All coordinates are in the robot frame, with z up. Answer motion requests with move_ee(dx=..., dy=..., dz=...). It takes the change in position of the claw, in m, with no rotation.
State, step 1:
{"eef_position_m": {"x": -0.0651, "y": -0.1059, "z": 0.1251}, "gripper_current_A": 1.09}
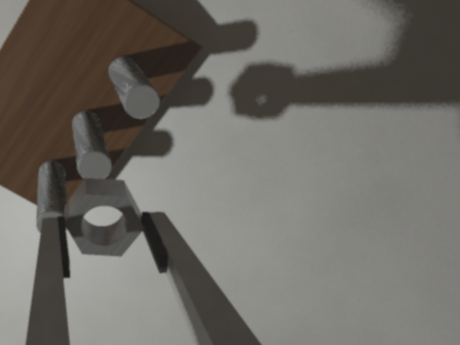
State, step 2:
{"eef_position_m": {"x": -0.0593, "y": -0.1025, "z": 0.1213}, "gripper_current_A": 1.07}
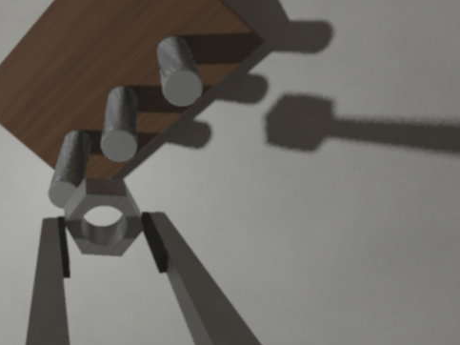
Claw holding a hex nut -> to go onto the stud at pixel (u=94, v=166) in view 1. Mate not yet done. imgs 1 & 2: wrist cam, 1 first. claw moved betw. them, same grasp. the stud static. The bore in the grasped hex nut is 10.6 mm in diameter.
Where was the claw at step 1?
{"x": -0.0651, "y": -0.1059, "z": 0.1251}

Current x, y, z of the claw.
{"x": -0.0593, "y": -0.1025, "z": 0.1213}
